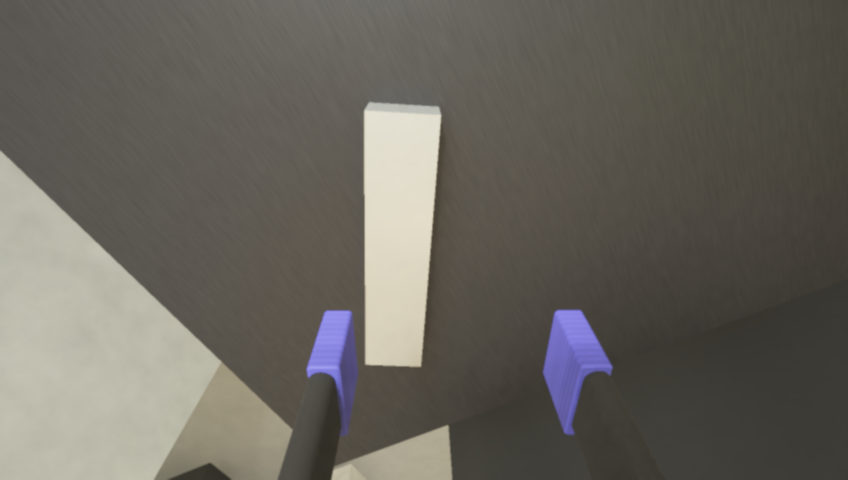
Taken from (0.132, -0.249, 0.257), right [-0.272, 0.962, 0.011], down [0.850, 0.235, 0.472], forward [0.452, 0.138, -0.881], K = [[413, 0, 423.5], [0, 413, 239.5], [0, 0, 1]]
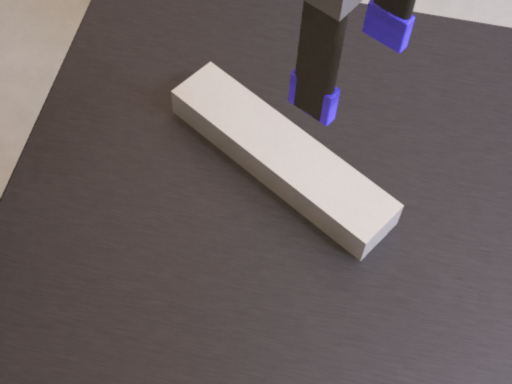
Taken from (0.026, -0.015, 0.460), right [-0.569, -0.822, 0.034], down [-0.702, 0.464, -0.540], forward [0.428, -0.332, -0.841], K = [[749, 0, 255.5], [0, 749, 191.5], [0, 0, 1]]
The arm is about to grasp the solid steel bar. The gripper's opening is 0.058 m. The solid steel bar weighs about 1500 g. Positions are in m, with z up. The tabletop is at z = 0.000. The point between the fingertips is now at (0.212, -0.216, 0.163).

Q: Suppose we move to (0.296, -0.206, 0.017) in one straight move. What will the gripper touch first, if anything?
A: The solid steel bar

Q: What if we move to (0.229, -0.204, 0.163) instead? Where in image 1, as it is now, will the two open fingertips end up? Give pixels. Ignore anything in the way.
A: (384, 390) and (563, 389)

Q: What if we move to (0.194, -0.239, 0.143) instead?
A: (305, 242) and (489, 242)
